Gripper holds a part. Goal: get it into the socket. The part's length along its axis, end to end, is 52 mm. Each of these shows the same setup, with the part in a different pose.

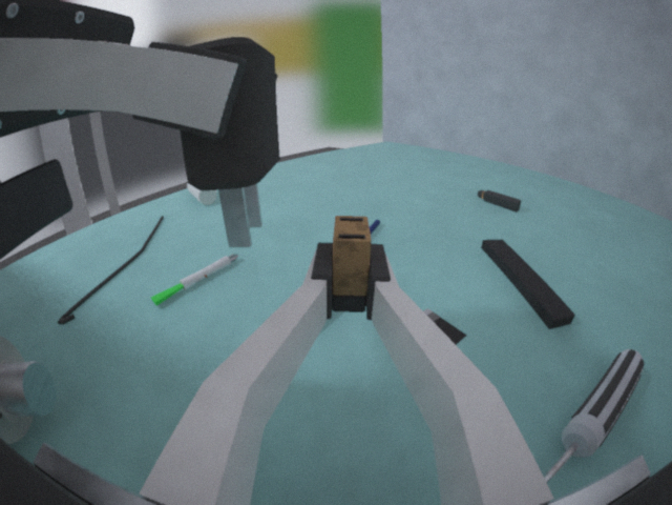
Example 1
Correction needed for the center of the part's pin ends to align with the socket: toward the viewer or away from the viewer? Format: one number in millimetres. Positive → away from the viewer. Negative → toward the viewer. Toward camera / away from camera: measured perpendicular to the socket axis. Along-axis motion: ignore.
5

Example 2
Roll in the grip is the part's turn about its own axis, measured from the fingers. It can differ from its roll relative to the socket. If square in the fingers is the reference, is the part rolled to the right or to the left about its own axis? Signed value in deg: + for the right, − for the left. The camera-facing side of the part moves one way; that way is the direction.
-1

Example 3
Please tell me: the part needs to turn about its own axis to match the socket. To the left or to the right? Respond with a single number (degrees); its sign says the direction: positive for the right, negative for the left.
-2
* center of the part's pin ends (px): (246, 236)
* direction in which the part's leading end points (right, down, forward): [0.01, 0.87, 0.49]
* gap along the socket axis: 1 mm

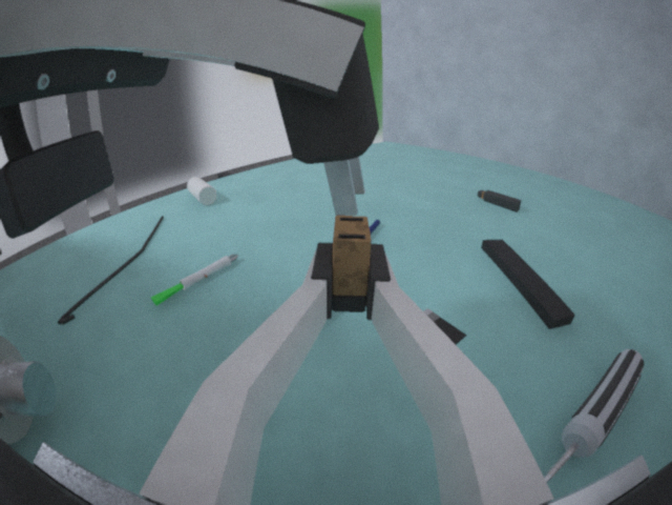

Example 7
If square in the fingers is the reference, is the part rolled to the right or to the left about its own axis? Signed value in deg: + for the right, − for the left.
-13

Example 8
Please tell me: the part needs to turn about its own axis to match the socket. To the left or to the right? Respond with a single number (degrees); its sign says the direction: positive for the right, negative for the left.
12
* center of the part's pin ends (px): (351, 203)
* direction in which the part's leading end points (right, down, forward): [0.19, 0.79, 0.59]
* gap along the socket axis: 8 mm

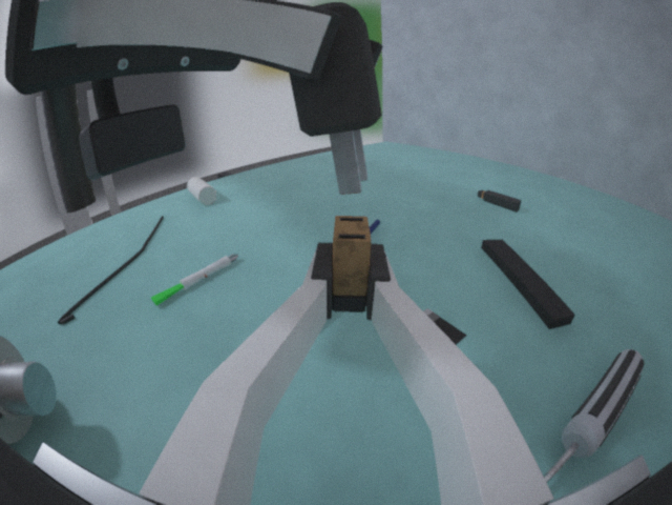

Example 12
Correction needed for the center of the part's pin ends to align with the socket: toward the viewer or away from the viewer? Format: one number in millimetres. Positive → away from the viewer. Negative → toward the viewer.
-3

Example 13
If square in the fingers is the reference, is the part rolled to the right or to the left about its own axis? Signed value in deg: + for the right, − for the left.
9

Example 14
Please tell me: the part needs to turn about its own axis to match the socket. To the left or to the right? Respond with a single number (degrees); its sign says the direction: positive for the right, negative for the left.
12
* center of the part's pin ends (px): (354, 187)
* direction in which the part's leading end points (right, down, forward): [0.17, 0.87, 0.47]
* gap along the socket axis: 12 mm

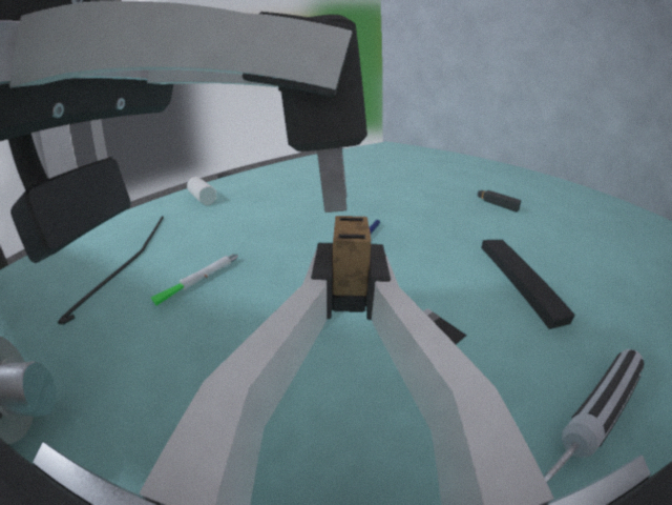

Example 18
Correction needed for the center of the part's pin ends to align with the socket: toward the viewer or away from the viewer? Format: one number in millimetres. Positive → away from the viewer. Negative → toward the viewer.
0

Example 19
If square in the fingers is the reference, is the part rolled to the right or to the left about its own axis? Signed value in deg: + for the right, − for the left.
0

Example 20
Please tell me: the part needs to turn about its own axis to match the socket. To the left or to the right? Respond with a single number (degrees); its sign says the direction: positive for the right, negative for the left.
0
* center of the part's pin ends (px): (336, 204)
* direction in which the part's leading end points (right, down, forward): [0.10, 0.89, 0.45]
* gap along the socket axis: 7 mm
